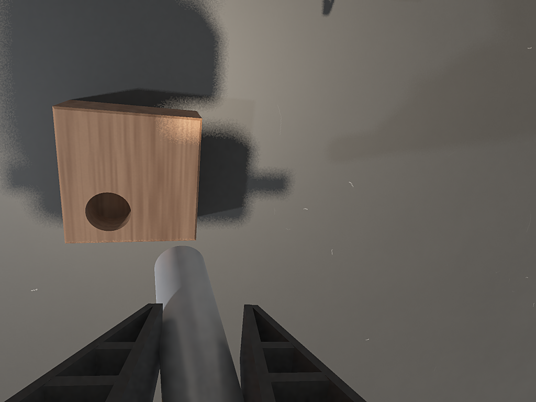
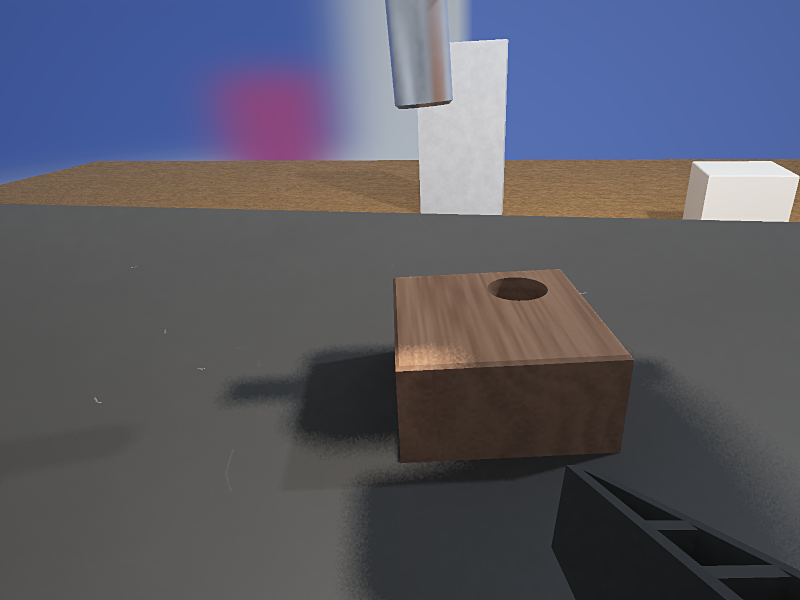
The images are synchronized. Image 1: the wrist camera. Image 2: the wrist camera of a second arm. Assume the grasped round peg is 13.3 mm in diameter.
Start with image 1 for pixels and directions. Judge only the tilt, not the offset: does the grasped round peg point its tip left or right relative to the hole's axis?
Left
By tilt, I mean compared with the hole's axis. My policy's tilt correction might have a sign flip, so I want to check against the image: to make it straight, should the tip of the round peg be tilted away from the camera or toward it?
The tip should be tilted away from the camera.
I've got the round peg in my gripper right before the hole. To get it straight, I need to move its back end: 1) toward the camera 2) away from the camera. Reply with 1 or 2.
1
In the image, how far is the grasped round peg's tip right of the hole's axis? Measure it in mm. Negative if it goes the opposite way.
+23.5
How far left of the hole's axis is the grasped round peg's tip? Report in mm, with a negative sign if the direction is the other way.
-23.5
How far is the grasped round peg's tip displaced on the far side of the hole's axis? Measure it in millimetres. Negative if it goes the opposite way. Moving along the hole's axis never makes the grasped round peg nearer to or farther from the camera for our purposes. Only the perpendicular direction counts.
-7.5
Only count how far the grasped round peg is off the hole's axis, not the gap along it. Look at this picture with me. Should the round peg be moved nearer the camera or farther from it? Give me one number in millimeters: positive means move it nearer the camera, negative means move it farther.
-7.5 mm
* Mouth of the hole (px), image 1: [108, 212]
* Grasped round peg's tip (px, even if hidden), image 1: [179, 265]
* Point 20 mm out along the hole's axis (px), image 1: [100, 235]
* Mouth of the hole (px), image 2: [517, 288]
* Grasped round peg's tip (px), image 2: [424, 106]
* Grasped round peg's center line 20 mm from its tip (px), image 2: [416, 8]
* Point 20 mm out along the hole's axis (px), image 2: [520, 216]
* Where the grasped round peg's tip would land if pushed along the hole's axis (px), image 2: [429, 299]
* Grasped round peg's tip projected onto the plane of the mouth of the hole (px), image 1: [174, 202]
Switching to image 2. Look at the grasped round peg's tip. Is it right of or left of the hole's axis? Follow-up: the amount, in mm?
Left, 23.3 mm
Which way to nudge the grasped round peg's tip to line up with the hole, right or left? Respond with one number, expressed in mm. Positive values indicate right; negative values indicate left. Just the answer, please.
+23.3
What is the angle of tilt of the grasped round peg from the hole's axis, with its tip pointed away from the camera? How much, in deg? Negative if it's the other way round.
-2
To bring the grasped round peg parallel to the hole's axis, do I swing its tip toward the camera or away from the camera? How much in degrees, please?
Away, 2°
